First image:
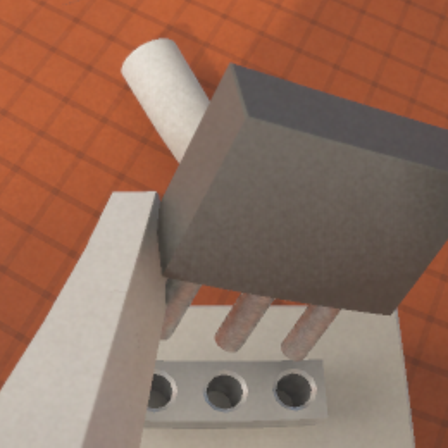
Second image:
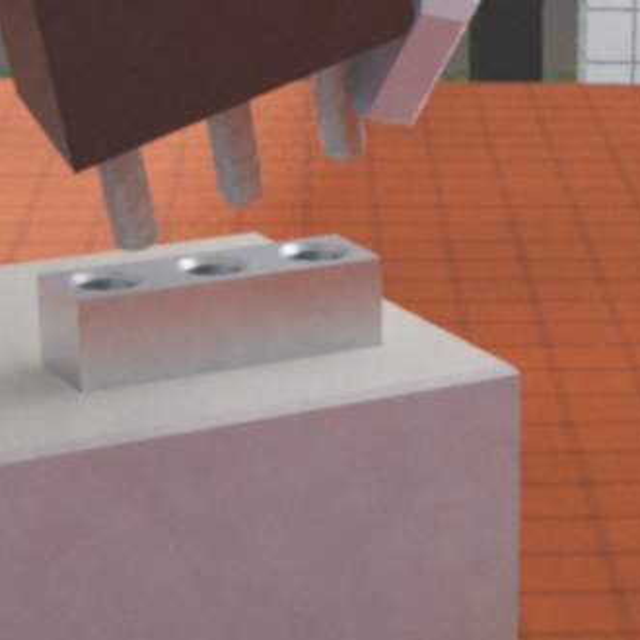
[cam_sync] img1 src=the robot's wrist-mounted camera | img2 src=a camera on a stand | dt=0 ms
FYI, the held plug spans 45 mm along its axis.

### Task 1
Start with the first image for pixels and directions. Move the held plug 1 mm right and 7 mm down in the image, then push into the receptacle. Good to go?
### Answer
Not yet. Tilt the held plug's back end 17 deg left and 26 deg down in the image, pivoting on its lower end. Then make that move, and slide it straight in.

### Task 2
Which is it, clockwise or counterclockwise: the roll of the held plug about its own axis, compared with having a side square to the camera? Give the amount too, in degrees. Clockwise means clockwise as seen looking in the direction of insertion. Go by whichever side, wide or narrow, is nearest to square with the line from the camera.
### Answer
33 deg counterclockwise
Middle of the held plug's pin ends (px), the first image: (227, 341)
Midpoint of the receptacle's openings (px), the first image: (225, 391)
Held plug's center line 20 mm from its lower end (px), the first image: (281, 258)
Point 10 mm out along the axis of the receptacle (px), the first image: (232, 380)
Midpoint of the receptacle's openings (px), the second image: (212, 265)
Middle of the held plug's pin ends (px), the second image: (241, 189)
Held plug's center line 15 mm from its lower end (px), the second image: (222, 82)
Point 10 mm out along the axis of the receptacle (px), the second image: (209, 174)
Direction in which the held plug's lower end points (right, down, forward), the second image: [-0.03, 0.62, 0.79]
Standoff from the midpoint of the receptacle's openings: 10 mm
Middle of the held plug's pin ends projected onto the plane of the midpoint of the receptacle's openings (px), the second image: (243, 280)
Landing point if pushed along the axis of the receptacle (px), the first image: (221, 354)

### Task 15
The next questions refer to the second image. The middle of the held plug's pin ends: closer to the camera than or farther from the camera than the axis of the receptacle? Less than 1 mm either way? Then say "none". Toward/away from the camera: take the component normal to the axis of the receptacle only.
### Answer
Closer

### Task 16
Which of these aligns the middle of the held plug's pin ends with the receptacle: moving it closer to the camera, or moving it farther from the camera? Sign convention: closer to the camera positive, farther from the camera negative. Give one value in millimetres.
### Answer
-6

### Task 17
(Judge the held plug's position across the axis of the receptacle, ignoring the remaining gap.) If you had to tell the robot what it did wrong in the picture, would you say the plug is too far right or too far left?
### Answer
I'd say it's too far right.
